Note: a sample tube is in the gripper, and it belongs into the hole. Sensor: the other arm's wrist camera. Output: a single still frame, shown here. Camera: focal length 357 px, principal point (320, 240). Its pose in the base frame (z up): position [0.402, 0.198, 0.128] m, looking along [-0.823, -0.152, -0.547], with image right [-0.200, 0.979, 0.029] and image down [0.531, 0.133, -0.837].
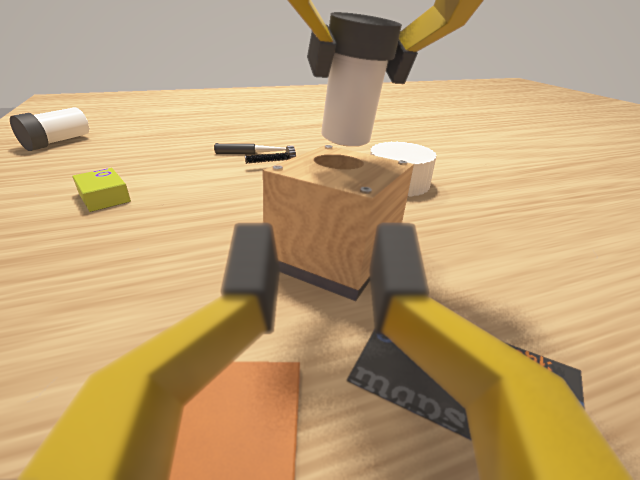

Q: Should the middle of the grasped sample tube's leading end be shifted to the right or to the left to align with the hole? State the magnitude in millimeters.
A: left, 2 mm
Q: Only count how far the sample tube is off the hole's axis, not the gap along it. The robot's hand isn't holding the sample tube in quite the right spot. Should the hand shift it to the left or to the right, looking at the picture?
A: It should shift it to the left.
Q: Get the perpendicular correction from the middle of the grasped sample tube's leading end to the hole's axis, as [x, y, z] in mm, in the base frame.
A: [3.5, -2.1, 0.3]
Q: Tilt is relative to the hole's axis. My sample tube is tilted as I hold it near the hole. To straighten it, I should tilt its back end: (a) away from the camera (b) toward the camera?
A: a
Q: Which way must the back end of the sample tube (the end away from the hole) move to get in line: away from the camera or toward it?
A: Away from the camera
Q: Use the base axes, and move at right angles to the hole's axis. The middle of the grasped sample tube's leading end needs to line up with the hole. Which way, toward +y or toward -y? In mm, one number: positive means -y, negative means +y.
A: 2
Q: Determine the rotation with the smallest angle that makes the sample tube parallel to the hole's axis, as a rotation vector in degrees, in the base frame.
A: [5, -8, 1]
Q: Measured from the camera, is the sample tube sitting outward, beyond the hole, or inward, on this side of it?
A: Outward
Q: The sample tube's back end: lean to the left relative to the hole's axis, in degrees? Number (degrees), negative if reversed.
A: -4
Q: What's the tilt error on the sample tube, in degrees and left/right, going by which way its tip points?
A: 4° left
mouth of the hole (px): (338, 161)
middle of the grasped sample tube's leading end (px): (345, 137)
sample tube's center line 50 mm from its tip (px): (362, 38)
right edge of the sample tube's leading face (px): (367, 140)
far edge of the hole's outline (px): (339, 154)
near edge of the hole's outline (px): (337, 169)
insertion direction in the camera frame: [-0.07, 0.87, 0.48]
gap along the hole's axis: 13 mm
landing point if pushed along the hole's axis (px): (343, 160)
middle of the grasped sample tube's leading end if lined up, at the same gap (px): (341, 138)
